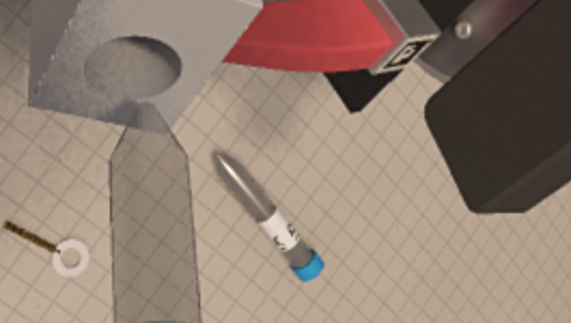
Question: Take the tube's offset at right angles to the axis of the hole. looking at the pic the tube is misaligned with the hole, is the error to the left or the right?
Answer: to the right
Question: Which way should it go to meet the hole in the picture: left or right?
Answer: Left
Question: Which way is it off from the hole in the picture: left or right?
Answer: Right
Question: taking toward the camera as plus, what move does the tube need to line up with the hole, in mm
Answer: +1.8 mm
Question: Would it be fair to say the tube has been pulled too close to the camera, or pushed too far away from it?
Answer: pushed
